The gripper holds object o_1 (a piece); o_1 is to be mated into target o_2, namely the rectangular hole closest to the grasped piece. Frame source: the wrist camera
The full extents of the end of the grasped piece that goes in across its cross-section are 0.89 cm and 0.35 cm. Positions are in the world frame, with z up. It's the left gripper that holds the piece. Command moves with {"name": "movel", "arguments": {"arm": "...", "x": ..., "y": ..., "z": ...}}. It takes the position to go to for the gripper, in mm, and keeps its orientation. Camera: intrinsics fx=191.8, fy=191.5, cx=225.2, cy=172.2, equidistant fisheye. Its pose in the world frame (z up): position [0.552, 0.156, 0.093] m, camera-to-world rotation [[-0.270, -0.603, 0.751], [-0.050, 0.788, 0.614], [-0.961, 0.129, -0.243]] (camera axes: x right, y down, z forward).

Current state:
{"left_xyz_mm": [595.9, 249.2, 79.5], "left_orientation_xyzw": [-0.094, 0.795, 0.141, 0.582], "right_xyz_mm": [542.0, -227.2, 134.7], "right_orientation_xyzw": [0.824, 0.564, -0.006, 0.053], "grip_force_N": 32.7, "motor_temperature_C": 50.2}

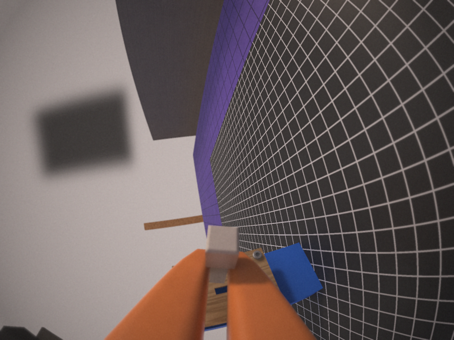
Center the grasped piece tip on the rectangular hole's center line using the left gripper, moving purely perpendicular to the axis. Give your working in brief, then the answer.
Now at [595.9, 249.2, 79.5]
Move by [-4.3, 0.2, -3.0]
x: 595.9 - 4.3 = 591.6
y: 249.2 + 0.2 = 249.4
z: 79.5 - 3.0 = 76.5
Final answer: {"name": "movel", "arguments": {"arm": "left", "x": 591.6, "y": 249.4, "z": 76.5}}

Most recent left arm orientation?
[-0.094, 0.795, 0.141, 0.582]
